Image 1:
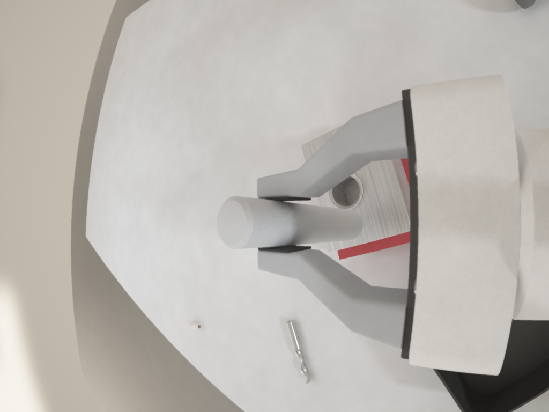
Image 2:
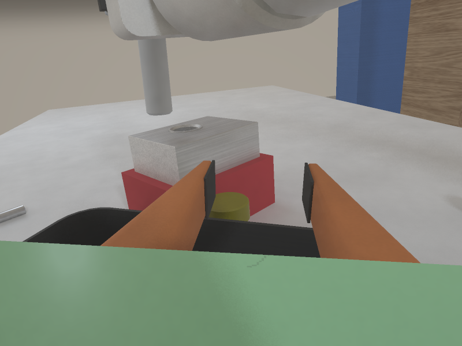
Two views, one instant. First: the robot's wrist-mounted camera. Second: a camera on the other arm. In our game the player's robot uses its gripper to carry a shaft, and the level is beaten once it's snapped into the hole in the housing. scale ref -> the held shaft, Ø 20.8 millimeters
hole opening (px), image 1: (344, 190)
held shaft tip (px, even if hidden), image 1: (349, 225)
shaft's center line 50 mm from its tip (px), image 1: (311, 224)
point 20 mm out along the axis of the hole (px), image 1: (332, 189)
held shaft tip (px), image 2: (159, 113)
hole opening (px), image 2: (185, 127)
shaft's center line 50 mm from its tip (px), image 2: (152, 48)
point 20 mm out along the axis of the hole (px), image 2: (182, 105)
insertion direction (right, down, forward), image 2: [0.08, 0.93, 0.35]
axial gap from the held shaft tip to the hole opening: 17.7 mm
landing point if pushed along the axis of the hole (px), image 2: (163, 135)
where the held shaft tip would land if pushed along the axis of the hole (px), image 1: (359, 224)
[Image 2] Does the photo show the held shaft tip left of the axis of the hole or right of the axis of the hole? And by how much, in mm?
left, 19.8 mm
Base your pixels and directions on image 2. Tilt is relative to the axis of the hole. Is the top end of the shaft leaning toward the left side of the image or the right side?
Right side
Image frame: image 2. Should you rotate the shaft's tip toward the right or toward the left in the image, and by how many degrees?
Toward the right, 3°
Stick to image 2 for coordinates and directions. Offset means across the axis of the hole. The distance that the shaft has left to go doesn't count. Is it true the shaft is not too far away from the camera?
Yes
